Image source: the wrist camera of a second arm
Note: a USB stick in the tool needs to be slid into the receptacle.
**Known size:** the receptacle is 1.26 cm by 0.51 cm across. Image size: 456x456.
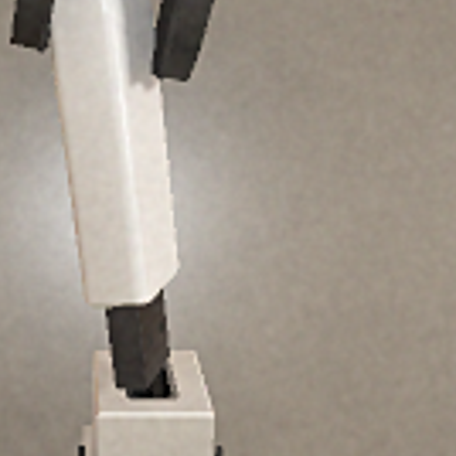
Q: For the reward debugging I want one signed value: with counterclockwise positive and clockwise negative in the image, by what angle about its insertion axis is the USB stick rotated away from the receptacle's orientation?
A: -20°
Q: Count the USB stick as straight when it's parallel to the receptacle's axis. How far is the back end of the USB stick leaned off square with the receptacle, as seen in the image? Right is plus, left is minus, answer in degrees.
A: -8°
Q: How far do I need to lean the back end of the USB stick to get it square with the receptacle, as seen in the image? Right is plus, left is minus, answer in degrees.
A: 8°
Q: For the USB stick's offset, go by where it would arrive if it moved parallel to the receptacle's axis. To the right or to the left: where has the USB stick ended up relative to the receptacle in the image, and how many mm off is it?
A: To the left, 0.8 mm
